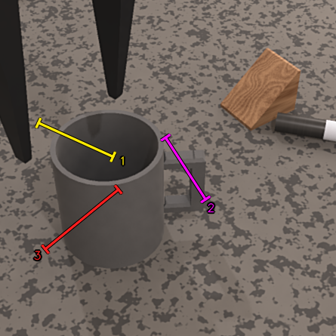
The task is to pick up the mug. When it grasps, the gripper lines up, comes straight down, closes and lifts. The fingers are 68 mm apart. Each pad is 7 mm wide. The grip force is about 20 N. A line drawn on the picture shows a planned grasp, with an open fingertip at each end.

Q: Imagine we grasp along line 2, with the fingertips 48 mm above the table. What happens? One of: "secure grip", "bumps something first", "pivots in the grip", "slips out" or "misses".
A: secure grip
